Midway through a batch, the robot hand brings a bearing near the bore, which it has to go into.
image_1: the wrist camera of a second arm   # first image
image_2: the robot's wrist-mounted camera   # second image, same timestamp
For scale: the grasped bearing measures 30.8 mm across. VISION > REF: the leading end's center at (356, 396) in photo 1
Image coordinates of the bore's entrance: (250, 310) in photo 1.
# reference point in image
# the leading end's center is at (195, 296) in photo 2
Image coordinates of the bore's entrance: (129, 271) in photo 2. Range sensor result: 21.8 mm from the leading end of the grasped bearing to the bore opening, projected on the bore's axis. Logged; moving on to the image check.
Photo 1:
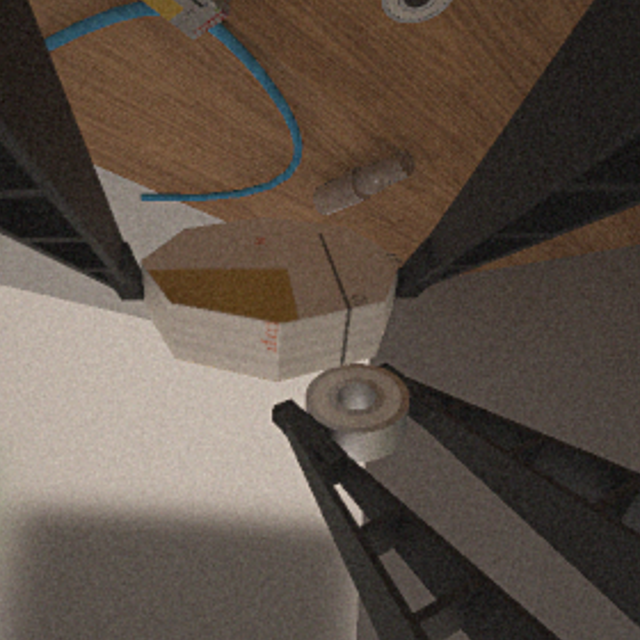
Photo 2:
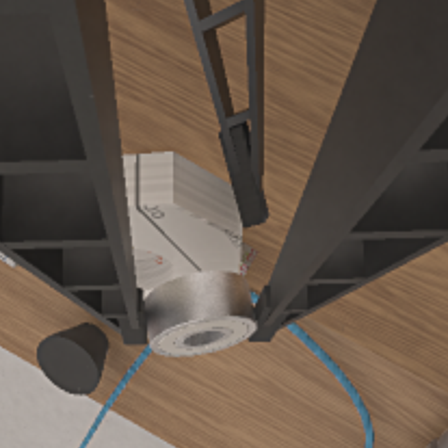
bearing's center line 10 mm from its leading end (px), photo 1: (356, 419)
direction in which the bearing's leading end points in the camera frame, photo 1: [-0.15, -0.75, -0.65]
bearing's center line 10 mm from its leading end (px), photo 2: (201, 329)
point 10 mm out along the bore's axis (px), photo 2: (129, 298)
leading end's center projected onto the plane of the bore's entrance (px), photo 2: (194, 227)
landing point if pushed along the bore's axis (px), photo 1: (366, 333)
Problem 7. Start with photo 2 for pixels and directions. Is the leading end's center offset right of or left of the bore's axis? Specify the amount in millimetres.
21.0 mm right
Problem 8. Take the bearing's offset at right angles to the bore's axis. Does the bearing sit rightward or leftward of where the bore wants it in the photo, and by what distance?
Rightward, 21.0 mm
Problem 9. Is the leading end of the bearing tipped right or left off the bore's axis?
left
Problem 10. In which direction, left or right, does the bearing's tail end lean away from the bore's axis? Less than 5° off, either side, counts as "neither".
right
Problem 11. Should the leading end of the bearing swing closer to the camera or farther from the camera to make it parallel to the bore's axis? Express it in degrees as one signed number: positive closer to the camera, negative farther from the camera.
0
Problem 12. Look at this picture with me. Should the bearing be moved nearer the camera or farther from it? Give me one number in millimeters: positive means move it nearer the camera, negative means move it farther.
-27.7 mm
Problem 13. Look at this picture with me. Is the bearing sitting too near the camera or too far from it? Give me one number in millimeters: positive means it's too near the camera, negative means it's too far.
+27.7 mm
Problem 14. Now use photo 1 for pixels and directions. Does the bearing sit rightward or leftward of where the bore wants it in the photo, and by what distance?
Rightward, 33.6 mm
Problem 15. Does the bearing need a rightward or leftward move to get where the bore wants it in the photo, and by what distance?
Leftward, 33.6 mm
